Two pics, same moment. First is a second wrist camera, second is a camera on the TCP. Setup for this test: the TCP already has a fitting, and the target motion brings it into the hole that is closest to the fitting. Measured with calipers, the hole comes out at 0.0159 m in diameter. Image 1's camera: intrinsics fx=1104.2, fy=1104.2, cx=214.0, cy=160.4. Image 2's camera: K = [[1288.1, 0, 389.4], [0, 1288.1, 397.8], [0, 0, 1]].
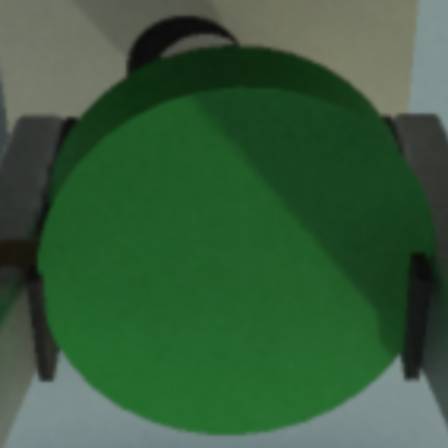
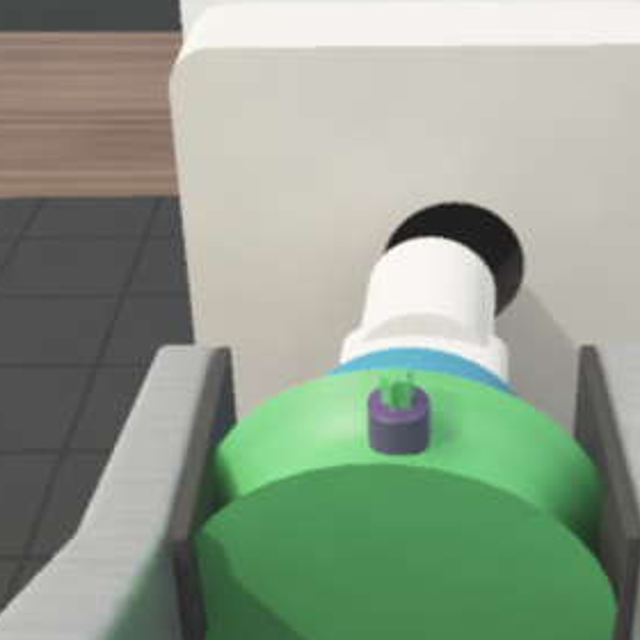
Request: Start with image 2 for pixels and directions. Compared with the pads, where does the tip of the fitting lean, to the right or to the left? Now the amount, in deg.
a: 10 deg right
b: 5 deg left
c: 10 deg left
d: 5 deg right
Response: d
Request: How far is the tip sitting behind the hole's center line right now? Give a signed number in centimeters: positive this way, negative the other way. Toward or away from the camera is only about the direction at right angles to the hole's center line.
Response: 0.02
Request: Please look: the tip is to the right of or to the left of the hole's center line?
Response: Left
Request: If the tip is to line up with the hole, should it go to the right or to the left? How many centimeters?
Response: 0.25 cm right
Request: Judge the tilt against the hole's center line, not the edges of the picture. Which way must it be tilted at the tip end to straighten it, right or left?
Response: left
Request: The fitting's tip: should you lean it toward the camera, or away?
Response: away
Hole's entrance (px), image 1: (186, 70)
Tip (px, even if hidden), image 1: (204, 83)
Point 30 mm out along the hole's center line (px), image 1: (178, 194)
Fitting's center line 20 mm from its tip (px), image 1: (215, 145)
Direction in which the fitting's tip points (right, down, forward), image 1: [-0.07, -0.42, 0.91]
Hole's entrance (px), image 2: (453, 268)
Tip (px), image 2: (432, 288)
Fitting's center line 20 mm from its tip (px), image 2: (419, 402)
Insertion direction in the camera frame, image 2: [0.01, -0.53, 0.85]
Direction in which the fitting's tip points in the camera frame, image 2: [0.09, -0.63, 0.77]
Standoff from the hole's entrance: 0.45 cm
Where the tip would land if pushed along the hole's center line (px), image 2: (431, 270)
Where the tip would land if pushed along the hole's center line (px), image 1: (204, 68)
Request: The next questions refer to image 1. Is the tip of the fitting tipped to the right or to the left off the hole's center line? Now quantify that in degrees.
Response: 4 deg left
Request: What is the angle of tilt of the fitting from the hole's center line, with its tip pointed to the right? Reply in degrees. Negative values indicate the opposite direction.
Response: -4
